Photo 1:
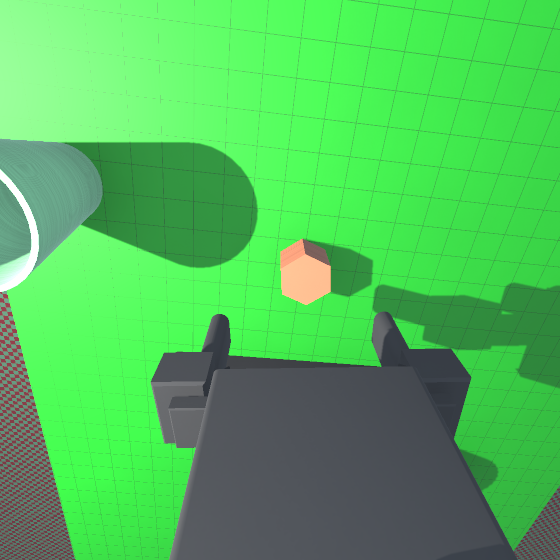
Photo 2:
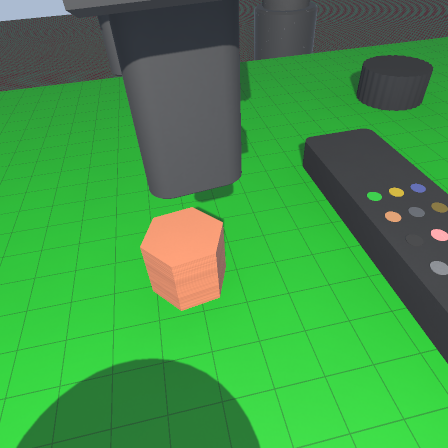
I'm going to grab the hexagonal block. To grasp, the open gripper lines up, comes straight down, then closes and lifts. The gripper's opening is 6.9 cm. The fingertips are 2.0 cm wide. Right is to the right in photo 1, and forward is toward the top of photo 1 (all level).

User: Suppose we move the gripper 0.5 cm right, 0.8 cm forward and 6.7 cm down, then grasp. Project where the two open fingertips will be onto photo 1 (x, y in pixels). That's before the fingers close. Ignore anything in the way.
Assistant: [250, 261] and [357, 260]

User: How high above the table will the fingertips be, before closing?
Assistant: 1.8 cm

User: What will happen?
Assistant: It's held firmly, and lifts cleanly.

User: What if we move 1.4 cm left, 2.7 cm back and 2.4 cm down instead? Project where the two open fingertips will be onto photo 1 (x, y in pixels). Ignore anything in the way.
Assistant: [213, 346] and [332, 344]

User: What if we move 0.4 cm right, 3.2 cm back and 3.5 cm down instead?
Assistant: [247, 342] and [360, 340]

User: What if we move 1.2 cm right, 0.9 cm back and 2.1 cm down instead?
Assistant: [257, 321] and [383, 320]

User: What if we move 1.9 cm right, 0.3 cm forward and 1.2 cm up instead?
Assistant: [267, 339] and [420, 337]

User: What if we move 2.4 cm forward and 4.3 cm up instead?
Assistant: [211, 342] and [409, 340]

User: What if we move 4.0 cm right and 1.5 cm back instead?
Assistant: [311, 355] and [448, 353]

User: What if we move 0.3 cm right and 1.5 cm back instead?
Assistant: [238, 354] and [375, 352]

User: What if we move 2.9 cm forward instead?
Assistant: [226, 276] and [379, 274]
